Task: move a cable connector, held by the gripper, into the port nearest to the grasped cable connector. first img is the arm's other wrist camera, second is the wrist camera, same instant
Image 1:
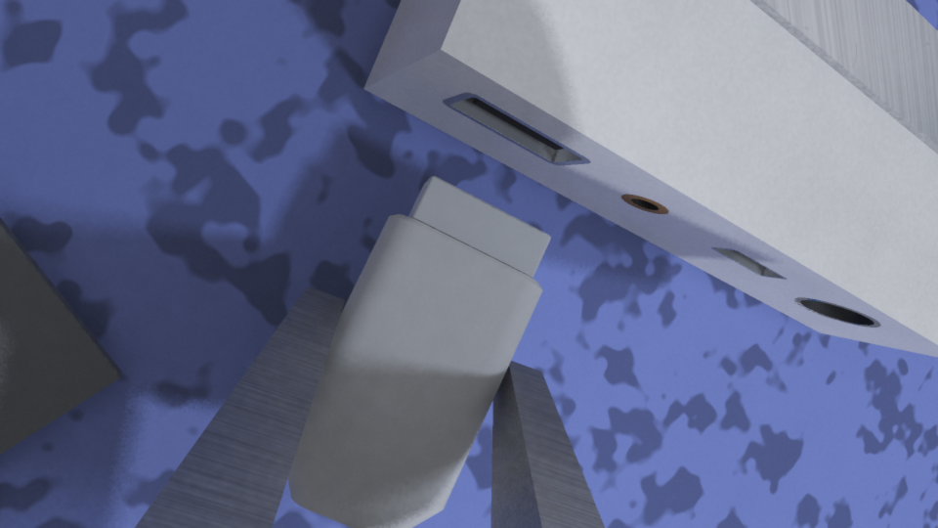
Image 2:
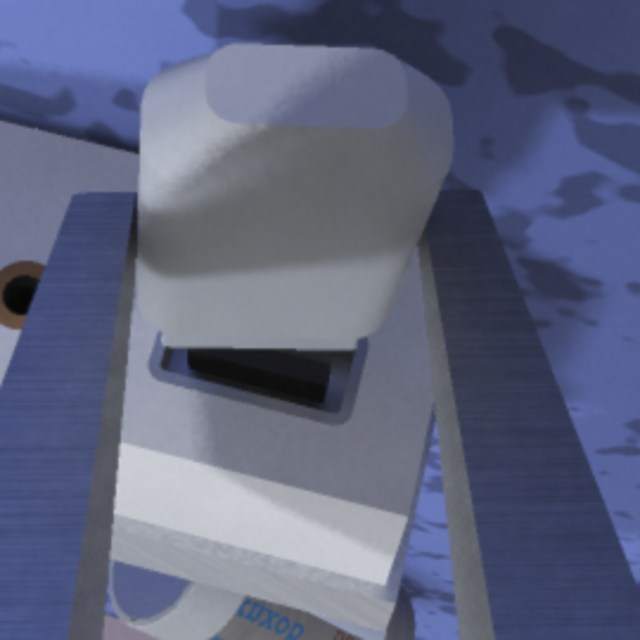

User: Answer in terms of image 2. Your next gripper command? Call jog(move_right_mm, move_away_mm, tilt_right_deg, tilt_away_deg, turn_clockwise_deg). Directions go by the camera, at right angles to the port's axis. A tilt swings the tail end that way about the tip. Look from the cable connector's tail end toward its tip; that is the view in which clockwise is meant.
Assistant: jog(0.1, -0.1, -4, 1, 15)
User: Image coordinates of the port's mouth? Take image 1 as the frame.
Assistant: (516, 131)
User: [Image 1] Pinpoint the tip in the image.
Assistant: (486, 209)
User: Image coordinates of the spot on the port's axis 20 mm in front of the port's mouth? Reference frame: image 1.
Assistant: (462, 268)
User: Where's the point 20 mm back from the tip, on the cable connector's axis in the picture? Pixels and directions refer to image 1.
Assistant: (422, 345)
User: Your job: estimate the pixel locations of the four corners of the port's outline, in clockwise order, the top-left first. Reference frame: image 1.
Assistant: (449, 104), (474, 96), (584, 159), (553, 162)
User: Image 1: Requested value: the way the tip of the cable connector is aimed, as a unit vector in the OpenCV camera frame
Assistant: [0.42, -0.90, 0.11]
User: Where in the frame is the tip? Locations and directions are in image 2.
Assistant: (258, 310)
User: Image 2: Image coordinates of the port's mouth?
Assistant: (259, 354)
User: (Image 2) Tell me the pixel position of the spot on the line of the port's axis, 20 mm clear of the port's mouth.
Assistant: (261, 274)
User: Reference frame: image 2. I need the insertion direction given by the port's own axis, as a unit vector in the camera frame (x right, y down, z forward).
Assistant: [-0.04, 0.49, 0.87]
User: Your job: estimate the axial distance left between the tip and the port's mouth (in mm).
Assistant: 11.3
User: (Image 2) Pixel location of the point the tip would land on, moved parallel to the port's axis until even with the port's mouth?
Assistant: (257, 353)
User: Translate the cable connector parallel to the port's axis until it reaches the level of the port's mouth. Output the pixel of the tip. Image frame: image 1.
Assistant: (517, 132)
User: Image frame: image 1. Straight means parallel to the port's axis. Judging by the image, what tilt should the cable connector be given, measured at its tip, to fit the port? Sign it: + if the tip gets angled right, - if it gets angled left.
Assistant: -3°
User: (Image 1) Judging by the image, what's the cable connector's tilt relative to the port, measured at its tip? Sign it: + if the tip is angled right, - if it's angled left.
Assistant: 3°
